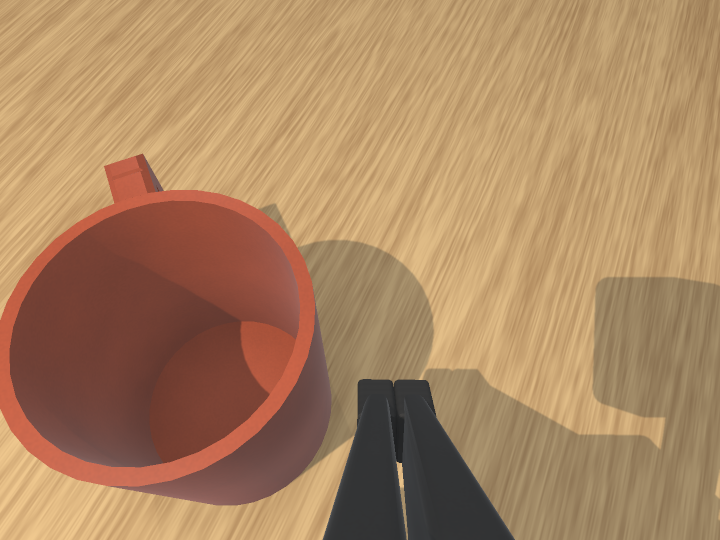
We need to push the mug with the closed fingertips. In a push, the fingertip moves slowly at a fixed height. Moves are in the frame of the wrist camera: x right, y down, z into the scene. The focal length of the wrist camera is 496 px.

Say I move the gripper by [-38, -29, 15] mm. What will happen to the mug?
It slides, and turns counterclockwise by about 20° (seen from above).

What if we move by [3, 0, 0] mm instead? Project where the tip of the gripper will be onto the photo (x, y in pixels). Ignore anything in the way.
[401, 402]

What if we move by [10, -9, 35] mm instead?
[414, 350]

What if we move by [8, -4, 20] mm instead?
[414, 374]
